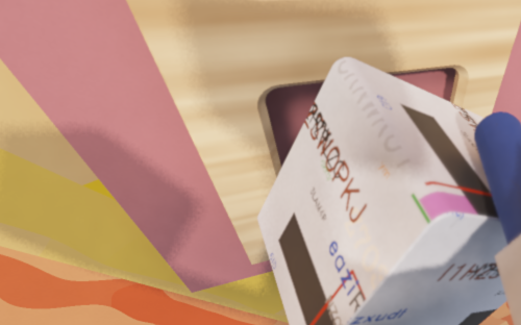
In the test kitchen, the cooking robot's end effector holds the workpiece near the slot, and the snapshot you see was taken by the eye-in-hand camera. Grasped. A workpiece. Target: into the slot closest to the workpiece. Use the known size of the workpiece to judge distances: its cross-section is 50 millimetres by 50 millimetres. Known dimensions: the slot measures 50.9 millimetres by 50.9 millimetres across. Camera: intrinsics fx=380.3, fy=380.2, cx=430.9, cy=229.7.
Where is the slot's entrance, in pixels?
(372, 157)
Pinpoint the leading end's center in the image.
(377, 168)
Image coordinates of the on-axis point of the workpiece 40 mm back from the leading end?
(445, 288)
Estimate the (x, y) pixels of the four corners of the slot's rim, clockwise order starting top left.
(263, 94), (464, 70), (436, 195), (297, 228)
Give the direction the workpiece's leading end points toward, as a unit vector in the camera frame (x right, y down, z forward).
[-0.45, -0.74, 0.50]
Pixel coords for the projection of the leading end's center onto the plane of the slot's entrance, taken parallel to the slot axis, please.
(367, 145)
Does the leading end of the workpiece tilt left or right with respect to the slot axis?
left
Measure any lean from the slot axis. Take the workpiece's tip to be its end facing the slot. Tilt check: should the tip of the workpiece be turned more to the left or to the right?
right
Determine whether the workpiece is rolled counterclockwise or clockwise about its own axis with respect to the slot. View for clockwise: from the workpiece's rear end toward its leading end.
clockwise
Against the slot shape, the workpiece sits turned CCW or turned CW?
CW
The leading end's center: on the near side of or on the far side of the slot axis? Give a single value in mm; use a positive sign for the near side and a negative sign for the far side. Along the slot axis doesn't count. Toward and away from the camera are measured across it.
5.3
